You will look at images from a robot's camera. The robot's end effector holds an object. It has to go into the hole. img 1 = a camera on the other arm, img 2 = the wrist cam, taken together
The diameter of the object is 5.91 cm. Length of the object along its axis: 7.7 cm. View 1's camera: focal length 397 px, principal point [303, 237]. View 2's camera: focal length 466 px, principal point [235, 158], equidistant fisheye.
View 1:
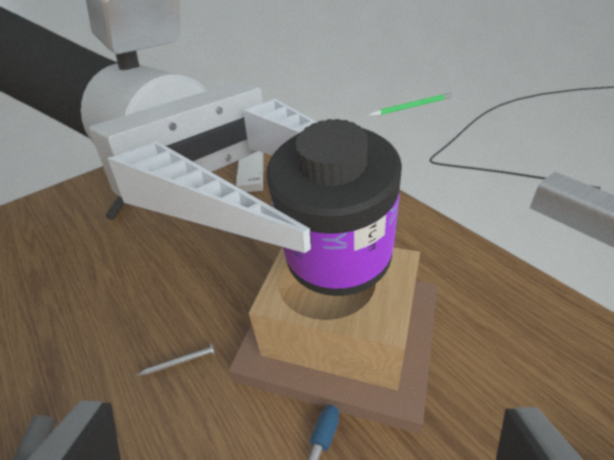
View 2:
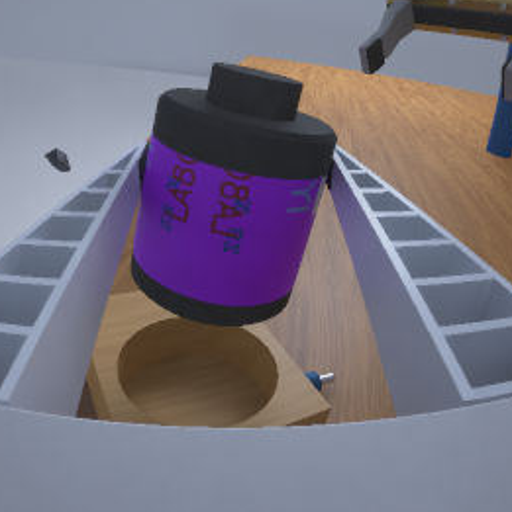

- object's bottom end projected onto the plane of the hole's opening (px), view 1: [339, 290]

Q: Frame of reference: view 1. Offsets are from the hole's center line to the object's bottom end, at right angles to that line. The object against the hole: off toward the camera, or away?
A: toward the camera

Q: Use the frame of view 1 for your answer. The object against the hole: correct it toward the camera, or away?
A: away
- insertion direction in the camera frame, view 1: [0.08, 0.73, 0.68]
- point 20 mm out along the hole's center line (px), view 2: [200, 328]

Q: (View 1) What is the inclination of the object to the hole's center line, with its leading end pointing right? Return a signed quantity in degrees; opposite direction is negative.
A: 1
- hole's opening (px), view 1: [326, 279]
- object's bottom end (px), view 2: [210, 280]
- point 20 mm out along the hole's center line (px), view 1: [325, 257]
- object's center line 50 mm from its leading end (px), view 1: [334, 187]
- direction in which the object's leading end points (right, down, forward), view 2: [-0.22, 0.94, 0.26]

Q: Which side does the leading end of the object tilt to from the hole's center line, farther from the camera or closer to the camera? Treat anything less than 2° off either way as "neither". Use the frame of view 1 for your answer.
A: farther

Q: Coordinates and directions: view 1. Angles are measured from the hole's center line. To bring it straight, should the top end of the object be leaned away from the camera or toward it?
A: Lean it 8 degrees away from the camera.
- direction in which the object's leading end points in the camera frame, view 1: [0.11, 0.63, 0.77]
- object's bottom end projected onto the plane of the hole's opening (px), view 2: [204, 346]
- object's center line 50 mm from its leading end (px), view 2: [240, 151]
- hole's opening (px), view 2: [197, 366]
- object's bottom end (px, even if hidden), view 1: [338, 252]

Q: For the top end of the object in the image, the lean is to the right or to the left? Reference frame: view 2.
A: right
